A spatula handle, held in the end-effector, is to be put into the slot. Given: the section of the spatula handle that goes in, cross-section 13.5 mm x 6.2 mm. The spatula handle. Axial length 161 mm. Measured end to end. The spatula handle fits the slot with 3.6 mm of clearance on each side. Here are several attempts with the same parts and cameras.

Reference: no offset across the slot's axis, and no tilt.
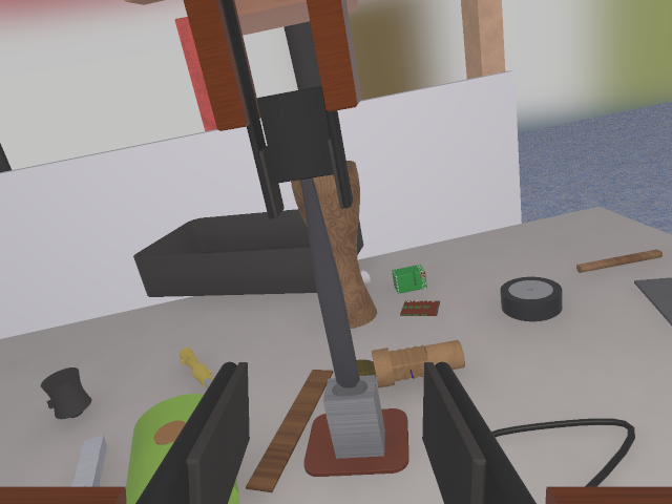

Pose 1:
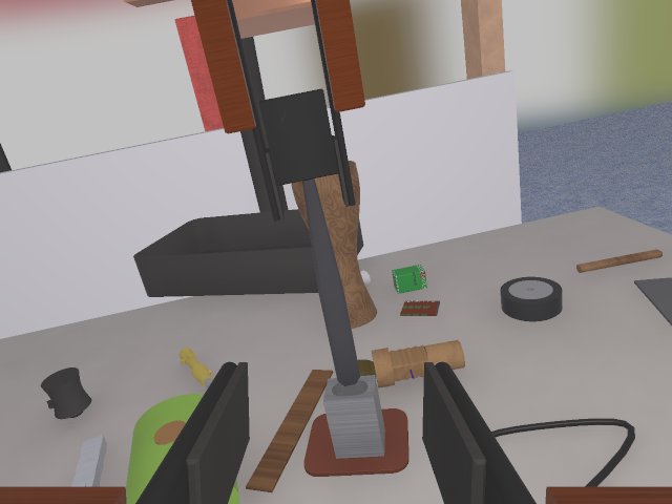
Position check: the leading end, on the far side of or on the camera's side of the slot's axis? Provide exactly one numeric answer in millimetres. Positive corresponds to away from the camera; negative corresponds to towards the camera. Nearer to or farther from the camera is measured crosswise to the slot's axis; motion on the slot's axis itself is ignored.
4

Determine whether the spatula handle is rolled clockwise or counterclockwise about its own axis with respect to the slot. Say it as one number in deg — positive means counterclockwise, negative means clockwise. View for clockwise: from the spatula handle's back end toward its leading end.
12

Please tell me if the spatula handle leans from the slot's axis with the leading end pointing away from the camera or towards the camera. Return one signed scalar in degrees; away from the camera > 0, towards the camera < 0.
0
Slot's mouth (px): [349, 388]
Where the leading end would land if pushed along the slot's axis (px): [350, 383]
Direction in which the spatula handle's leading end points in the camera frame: [0.18, 0.92, 0.36]

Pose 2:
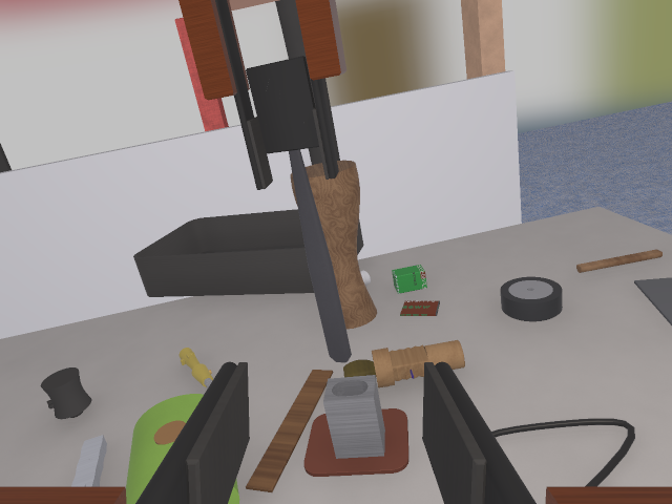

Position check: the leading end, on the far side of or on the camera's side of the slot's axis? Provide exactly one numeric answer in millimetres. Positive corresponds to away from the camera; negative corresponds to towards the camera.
6

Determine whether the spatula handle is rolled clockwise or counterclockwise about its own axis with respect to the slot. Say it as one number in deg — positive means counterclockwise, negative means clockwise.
-15

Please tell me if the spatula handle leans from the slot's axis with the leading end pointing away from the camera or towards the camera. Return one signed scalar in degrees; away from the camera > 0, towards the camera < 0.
0
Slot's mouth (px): [349, 388]
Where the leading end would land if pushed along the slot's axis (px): [346, 382]
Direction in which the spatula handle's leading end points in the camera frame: [0.19, 0.91, 0.36]

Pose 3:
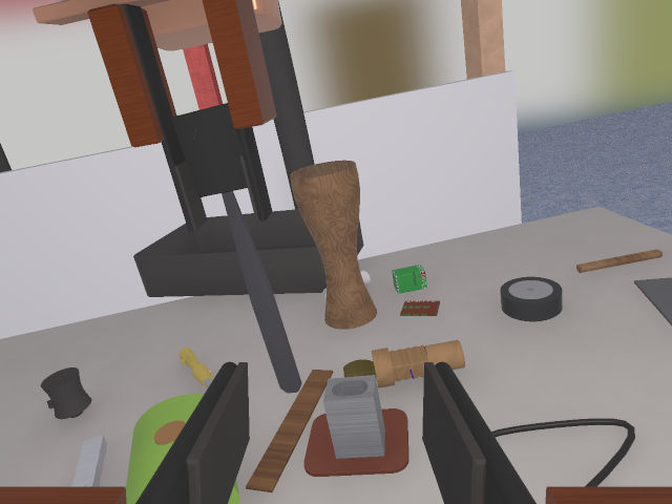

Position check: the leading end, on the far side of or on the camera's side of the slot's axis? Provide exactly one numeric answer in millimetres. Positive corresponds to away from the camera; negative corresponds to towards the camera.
9

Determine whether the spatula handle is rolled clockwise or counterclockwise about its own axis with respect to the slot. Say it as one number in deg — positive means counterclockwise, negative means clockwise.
-4

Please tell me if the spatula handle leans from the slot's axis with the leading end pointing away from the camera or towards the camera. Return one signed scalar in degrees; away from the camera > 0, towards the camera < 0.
-1
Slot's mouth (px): [349, 388]
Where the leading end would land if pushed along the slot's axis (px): [293, 392]
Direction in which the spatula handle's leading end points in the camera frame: [0.24, 0.91, 0.34]

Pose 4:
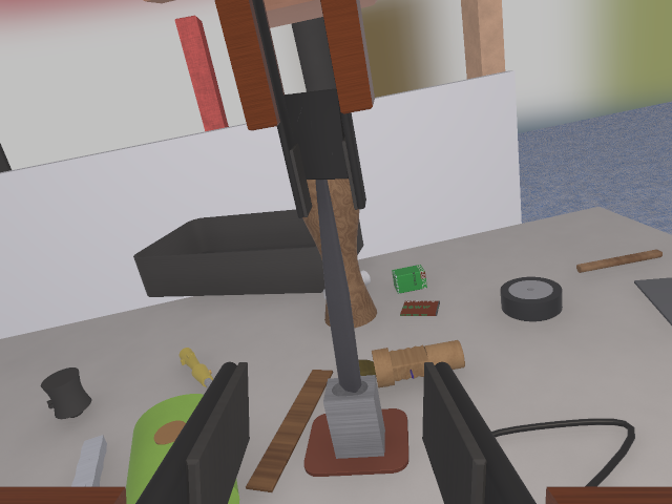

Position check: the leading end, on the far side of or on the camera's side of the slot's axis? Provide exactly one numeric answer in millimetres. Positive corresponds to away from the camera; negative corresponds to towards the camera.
-2

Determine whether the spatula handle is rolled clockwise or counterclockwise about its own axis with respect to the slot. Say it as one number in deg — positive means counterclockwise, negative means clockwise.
-21

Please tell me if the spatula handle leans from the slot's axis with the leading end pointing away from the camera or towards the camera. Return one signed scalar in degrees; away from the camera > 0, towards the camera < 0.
-1
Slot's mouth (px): [349, 388]
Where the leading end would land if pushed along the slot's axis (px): [351, 390]
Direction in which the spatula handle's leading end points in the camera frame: [0.13, 0.93, 0.35]

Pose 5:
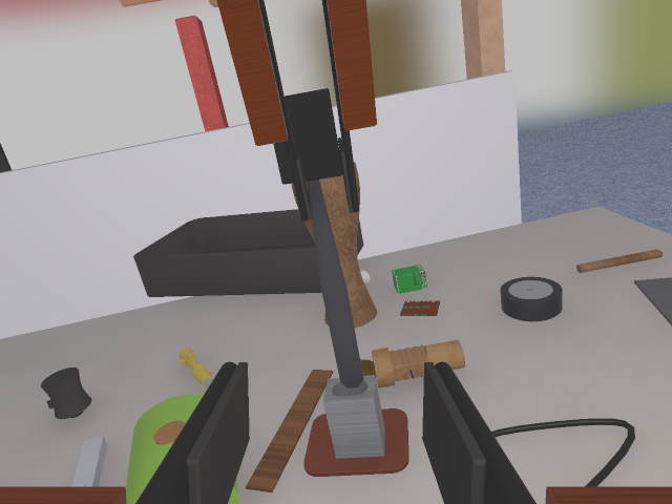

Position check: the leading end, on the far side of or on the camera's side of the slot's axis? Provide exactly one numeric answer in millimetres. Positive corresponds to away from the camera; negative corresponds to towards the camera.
1

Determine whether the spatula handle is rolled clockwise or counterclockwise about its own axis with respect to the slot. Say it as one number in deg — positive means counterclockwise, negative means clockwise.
0

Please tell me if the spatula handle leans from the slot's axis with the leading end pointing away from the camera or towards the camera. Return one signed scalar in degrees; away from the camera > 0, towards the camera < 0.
0
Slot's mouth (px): [349, 388]
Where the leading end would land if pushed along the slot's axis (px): [353, 386]
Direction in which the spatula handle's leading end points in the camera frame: [0.17, 0.92, 0.36]

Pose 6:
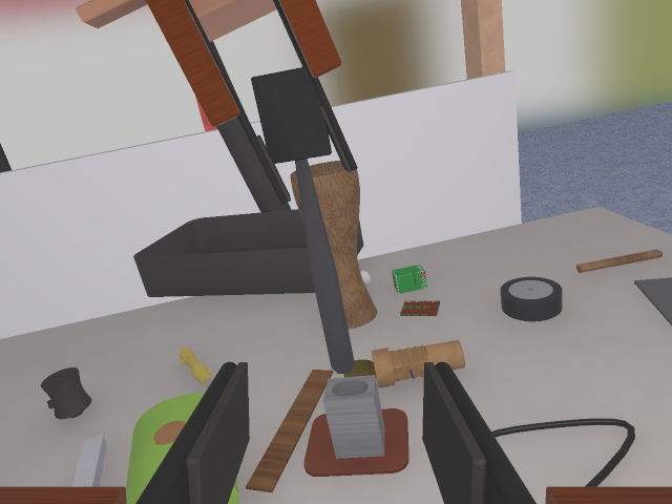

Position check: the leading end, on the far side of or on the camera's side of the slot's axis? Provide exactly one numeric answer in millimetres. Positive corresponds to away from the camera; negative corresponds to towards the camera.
1

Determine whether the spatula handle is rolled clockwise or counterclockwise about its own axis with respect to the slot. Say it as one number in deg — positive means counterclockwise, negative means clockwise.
0

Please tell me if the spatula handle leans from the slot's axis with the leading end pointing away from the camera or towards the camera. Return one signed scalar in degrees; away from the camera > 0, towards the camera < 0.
0
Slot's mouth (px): [349, 388]
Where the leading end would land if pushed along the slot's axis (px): [347, 387]
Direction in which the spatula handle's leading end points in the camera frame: [0.18, 0.92, 0.35]

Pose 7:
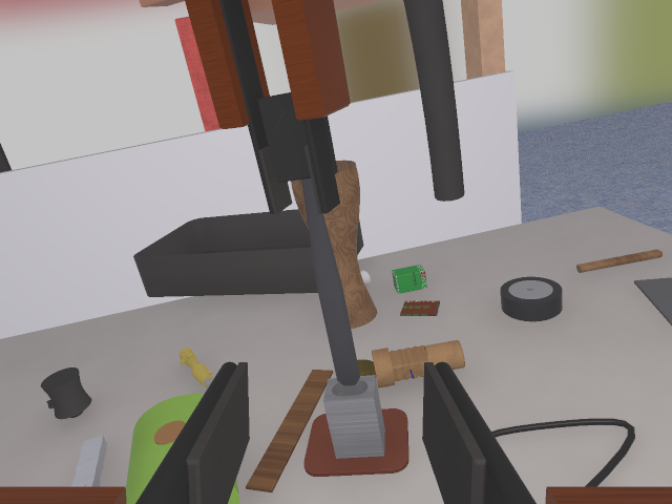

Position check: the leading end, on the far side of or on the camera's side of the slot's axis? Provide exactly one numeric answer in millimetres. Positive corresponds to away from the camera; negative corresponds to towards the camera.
2

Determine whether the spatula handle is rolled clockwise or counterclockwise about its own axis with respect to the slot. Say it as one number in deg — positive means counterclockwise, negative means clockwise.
0

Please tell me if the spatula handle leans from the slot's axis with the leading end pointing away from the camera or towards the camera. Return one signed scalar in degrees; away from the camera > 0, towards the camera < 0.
0
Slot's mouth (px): [349, 388]
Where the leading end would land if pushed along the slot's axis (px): [350, 385]
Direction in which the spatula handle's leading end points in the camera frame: [0.18, 0.92, 0.36]
